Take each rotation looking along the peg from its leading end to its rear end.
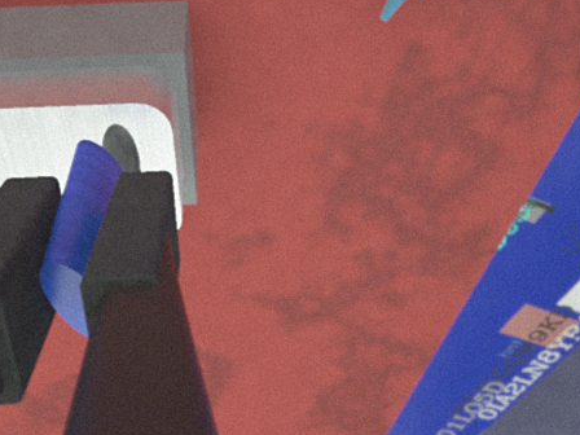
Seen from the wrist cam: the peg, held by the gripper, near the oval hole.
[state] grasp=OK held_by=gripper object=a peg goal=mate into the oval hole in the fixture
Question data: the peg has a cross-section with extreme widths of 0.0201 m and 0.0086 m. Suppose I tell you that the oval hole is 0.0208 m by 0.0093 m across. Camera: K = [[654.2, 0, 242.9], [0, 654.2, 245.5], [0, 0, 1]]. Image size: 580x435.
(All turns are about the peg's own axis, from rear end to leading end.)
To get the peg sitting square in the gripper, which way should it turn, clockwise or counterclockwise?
counterclockwise
